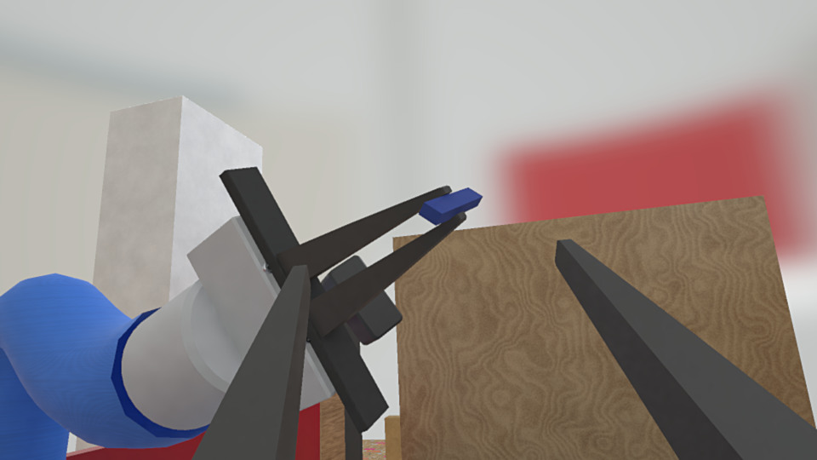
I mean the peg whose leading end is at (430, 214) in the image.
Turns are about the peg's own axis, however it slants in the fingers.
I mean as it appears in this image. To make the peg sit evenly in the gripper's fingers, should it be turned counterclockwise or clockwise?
clockwise
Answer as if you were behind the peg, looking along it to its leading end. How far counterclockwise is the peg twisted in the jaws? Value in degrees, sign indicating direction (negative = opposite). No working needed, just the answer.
-30
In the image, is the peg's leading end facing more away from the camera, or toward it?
toward
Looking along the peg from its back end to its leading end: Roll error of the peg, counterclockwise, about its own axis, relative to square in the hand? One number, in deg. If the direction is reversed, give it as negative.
-30
